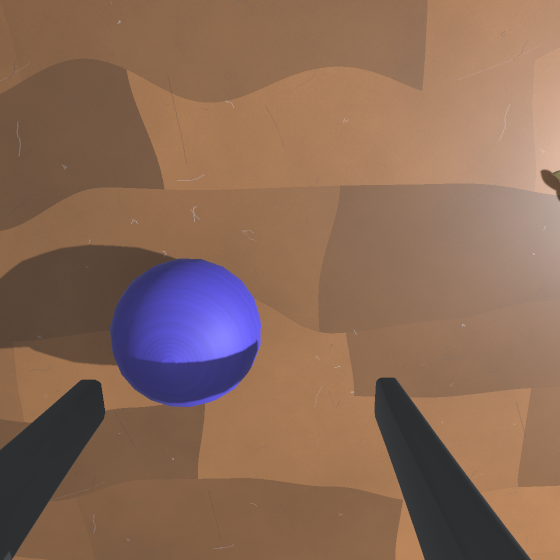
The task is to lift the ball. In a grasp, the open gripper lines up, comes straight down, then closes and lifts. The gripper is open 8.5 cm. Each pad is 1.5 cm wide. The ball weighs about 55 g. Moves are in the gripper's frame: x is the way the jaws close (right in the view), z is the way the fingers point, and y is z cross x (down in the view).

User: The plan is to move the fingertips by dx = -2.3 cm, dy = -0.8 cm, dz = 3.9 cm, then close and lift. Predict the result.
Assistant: It's held firmly, and lifts cleanly.

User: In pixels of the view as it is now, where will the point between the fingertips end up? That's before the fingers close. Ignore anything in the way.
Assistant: [189, 326]

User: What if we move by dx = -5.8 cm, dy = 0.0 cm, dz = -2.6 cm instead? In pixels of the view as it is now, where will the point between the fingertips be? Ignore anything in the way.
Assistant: [0, 454]

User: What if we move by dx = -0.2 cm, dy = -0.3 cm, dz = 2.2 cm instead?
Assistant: [240, 356]
